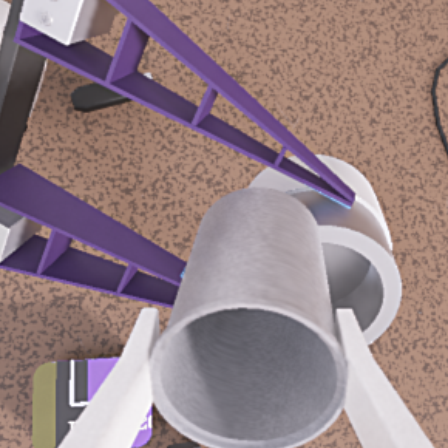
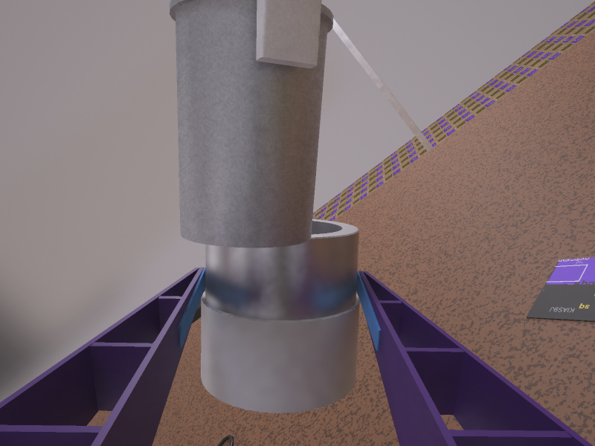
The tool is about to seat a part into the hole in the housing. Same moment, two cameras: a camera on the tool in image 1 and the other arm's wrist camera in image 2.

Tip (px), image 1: (258, 243)
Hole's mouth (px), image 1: (319, 298)
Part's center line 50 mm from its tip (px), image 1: (251, 344)
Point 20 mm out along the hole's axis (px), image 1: (324, 335)
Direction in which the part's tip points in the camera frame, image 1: [0.03, -0.49, 0.87]
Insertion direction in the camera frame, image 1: [0.00, -0.49, 0.87]
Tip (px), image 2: (246, 234)
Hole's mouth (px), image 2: (282, 225)
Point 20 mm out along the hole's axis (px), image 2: (284, 172)
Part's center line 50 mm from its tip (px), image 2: (251, 66)
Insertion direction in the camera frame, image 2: [-0.03, 0.99, 0.12]
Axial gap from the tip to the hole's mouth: 1 mm
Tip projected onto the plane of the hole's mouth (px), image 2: (246, 236)
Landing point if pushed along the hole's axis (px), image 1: (258, 241)
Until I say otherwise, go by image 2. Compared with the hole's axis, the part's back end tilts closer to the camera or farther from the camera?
Closer
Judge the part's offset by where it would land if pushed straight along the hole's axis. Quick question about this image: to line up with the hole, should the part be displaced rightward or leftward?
It should be displaced rightward.
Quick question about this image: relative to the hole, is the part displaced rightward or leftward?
It's displaced leftward.
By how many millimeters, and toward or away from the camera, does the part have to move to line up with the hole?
28 mm away from the camera.
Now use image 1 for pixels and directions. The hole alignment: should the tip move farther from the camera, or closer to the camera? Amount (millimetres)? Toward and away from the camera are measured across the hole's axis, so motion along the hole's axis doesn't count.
Farther, 24 mm
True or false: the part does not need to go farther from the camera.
False
